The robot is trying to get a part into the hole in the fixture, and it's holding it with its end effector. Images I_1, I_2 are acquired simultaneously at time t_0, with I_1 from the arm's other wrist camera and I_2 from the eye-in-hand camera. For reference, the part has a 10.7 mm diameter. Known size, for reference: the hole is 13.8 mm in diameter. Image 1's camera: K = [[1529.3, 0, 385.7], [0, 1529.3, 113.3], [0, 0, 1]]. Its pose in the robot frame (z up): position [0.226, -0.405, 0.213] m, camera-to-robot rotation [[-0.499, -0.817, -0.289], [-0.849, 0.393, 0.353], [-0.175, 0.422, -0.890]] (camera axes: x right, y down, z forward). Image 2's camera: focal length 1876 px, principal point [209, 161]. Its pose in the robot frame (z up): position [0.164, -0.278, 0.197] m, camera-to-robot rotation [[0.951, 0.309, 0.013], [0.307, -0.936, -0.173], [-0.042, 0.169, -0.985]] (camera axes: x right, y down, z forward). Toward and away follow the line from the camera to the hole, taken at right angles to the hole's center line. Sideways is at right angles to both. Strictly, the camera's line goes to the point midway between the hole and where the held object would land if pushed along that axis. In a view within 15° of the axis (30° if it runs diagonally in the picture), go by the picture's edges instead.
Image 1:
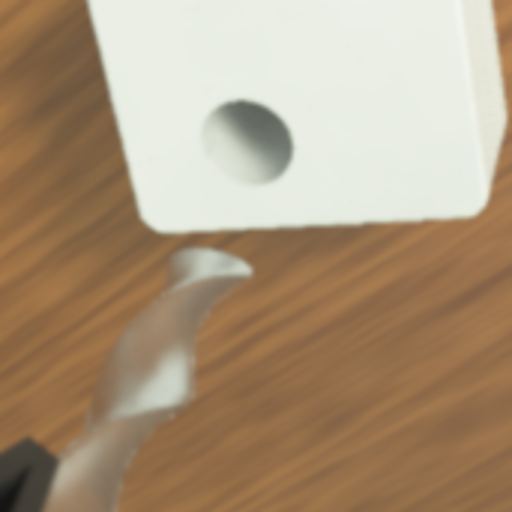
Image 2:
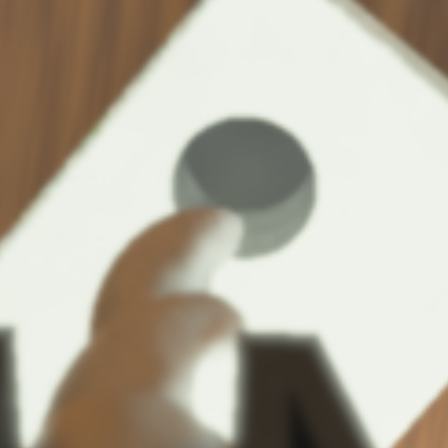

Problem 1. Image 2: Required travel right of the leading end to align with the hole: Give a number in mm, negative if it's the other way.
3.9
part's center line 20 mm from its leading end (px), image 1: [161, 357]
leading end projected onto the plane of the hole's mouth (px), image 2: [202, 188]
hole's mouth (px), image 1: [246, 143]
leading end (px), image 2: [184, 258]
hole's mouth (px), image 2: [244, 188]
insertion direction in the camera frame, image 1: [0.17, -0.42, 0.89]
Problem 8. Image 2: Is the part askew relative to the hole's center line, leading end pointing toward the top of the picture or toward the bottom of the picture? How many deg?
0°
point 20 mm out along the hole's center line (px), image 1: [207, 211]
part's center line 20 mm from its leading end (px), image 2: [169, 322]
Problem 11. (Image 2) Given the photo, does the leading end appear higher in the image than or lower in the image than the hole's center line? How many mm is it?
lower, 0.1 mm
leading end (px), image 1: [210, 267]
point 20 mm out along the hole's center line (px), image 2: [238, 232]
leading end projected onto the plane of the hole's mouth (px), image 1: [268, 161]
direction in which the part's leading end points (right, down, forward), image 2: [0.04, -0.17, 0.99]
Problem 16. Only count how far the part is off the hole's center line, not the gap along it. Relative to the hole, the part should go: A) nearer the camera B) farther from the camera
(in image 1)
A
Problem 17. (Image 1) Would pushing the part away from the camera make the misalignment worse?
Yes
